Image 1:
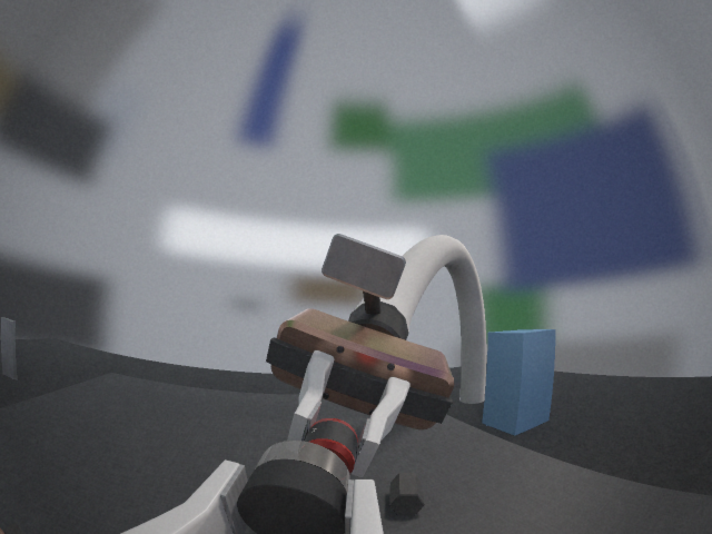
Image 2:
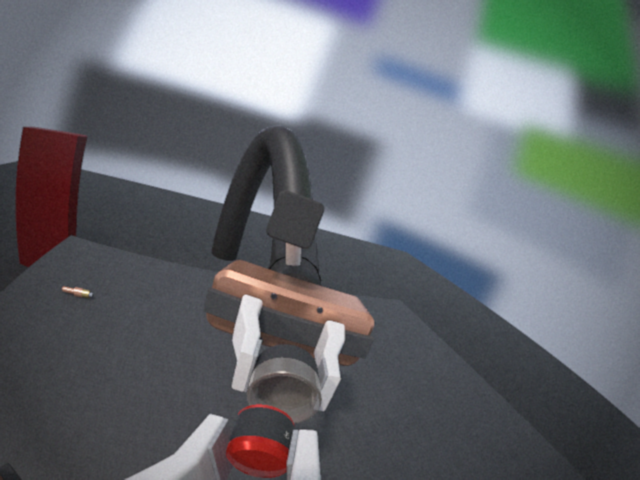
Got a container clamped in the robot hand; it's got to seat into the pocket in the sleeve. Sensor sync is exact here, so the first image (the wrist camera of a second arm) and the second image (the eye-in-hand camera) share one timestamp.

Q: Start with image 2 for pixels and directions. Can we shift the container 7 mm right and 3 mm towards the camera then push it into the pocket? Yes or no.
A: No. Swing the container's rear end 2.2 degrees right, pivoting on its leading end. Then make that move, and slide it straight in.

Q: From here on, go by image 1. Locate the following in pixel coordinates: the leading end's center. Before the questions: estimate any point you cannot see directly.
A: (325, 465)

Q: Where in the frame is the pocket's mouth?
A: (304, 474)

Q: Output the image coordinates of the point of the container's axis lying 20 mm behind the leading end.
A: (332, 439)

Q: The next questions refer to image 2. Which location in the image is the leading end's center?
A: (266, 421)

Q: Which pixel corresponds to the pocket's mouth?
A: (284, 400)

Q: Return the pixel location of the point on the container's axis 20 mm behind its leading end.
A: (259, 458)

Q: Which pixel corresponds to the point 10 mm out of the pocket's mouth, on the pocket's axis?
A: (283, 416)

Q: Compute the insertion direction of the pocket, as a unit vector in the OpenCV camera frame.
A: [-0.08, -0.09, 0.99]

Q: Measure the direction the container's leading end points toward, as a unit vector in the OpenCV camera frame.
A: [-0.04, -0.09, 1.00]

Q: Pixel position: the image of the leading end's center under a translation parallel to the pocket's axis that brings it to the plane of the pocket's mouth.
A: (268, 403)

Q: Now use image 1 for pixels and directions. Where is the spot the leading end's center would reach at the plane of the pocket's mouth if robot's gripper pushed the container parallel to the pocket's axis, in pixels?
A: (321, 483)
